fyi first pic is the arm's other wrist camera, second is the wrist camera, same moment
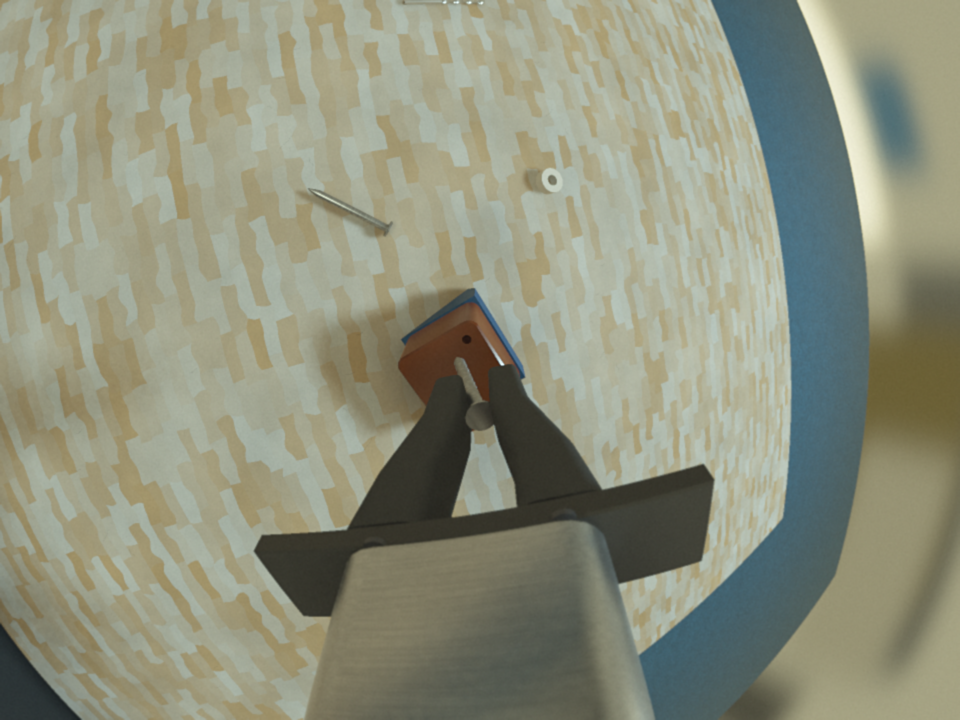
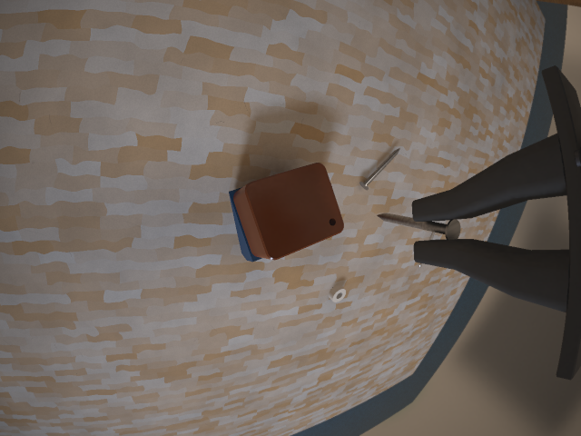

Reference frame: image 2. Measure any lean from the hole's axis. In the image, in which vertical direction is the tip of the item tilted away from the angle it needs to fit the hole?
Up
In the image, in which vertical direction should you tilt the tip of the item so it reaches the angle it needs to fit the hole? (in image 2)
Down
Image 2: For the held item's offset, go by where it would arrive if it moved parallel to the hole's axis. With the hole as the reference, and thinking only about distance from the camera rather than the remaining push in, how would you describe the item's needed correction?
Closer to the camera
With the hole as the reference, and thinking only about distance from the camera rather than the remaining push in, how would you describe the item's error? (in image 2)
Further from the camera than the target
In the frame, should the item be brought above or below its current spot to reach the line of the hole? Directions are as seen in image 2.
Below
